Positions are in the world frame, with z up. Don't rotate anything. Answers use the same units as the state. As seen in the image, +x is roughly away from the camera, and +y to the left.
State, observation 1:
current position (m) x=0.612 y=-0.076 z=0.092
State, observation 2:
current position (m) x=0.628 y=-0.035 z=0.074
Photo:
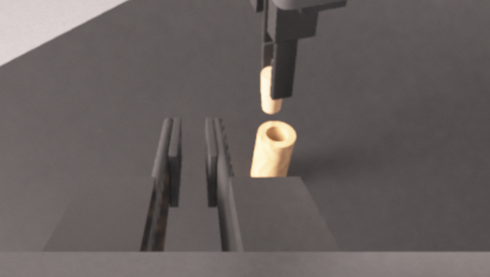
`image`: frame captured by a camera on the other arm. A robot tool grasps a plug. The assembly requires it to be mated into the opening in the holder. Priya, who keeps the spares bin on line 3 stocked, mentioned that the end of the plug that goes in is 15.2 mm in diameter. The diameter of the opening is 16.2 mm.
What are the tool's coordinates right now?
x=0.628 y=-0.035 z=0.074
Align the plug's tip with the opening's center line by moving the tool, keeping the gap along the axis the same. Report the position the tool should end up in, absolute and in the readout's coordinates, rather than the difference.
x=0.611 y=-0.040 z=0.074
